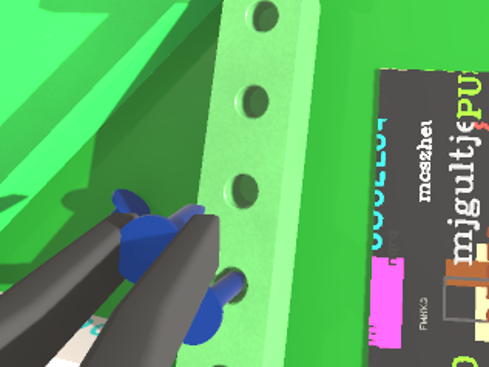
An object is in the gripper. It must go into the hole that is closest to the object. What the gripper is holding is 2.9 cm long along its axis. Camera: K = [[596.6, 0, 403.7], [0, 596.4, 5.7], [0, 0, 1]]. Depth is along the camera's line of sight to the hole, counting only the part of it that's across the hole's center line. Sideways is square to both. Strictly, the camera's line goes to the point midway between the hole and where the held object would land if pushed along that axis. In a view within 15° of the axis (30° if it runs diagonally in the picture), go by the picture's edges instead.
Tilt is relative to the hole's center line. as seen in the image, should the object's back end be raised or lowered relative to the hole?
it should be raised.

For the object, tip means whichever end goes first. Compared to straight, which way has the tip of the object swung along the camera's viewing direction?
Away from the camera

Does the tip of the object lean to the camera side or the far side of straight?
It leans to the far side, by 4°.

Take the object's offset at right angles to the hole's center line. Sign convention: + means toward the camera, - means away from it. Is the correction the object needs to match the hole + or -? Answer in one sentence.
The correction is +.

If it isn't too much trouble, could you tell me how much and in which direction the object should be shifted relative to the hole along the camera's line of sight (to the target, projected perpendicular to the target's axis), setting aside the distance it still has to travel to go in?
3.8 mm toward the camera

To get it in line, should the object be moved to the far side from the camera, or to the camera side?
To the camera side, 3.8 mm.
